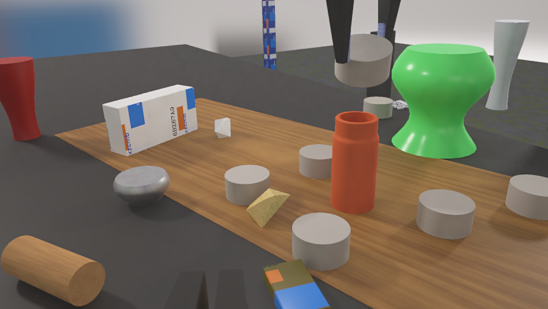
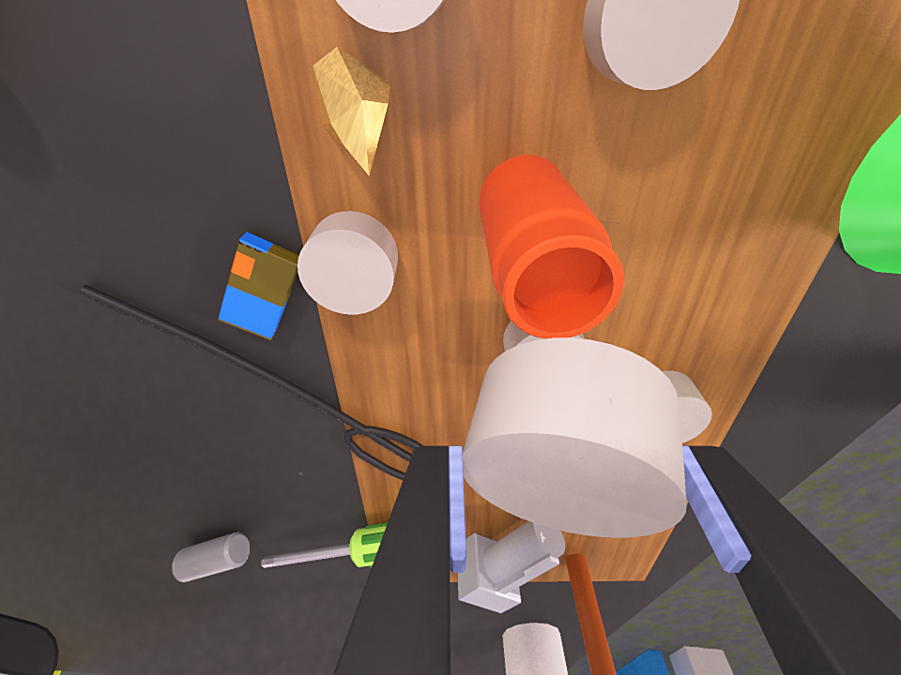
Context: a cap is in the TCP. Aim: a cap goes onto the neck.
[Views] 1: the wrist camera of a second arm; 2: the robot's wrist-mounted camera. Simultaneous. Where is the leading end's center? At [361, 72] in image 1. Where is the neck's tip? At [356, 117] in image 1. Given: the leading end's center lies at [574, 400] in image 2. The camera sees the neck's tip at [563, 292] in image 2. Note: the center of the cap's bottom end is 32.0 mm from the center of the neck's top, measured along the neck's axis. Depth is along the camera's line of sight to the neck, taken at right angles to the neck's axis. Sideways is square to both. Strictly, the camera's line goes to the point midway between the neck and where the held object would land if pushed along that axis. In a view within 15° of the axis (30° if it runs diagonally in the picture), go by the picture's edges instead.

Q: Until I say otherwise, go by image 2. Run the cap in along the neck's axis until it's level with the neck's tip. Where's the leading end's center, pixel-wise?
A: [542, 309]

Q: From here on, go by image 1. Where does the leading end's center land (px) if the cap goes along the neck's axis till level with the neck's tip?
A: [359, 119]

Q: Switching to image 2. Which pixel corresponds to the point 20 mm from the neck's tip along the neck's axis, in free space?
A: [584, 342]

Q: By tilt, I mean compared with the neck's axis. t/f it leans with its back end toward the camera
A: false

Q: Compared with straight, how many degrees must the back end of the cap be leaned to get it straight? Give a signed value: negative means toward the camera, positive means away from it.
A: -4°

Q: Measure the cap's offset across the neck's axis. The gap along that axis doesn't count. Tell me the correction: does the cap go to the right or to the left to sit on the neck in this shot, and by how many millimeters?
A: To the right, 5.9 millimeters

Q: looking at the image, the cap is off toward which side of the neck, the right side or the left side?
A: the left side

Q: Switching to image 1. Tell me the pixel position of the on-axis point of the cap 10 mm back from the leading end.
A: [362, 58]

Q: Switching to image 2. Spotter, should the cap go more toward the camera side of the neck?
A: Yes

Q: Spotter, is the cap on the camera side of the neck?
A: No

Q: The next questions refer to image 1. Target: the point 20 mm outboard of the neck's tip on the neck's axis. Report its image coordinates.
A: [358, 88]

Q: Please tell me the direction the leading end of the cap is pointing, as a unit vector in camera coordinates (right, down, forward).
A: [0.07, 0.73, 0.68]

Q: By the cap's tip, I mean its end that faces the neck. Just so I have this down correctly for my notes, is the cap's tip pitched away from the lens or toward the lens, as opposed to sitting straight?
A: Away
